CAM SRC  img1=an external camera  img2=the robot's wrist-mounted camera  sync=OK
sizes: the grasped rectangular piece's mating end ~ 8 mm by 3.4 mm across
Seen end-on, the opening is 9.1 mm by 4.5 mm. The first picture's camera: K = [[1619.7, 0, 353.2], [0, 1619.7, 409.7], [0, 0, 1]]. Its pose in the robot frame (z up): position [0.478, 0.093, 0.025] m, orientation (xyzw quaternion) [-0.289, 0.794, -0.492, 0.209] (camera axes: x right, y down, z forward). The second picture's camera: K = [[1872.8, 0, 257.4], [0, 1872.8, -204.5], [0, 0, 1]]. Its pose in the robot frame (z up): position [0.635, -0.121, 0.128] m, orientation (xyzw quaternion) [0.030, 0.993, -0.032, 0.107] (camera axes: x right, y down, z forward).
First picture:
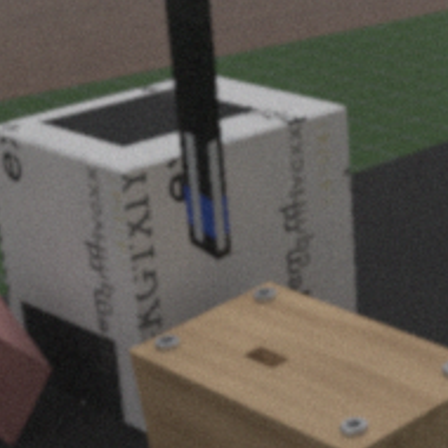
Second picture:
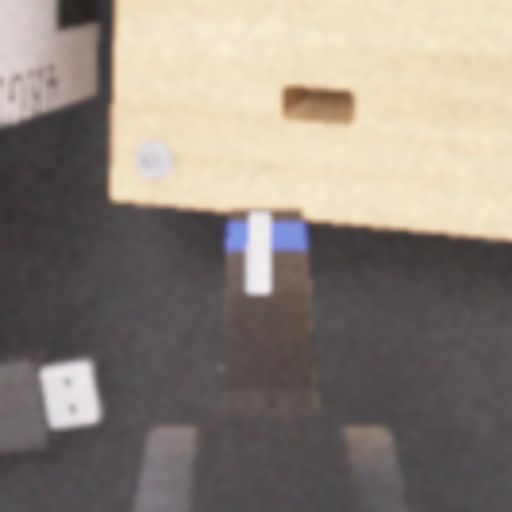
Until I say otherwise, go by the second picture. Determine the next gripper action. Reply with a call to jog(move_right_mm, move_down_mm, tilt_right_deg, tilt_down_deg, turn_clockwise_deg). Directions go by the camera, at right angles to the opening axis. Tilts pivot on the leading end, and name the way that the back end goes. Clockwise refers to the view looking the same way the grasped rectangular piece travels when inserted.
jog(0.8, -7.3, -13, -4, 2)
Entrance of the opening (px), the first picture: [266, 357]
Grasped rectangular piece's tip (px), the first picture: [210, 249]
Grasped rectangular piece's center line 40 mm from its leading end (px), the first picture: [191, 45]
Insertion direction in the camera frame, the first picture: [0.13, 0.86, 0.49]
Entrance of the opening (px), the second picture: [318, 105]
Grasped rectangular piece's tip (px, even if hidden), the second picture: [266, 221]
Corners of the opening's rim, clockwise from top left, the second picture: [281, 83], [356, 89], [354, 126], [280, 120]
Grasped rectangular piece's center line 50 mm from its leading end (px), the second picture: [269, 435]
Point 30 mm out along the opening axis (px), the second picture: [263, 167]
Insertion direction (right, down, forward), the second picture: [0.22, -0.06, 0.97]
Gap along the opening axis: 25 mm
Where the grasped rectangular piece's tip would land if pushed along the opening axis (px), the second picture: [311, 164]
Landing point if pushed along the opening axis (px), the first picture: [234, 372]
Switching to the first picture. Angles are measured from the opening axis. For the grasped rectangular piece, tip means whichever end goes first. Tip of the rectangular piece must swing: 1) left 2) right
2
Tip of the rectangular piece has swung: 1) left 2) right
1
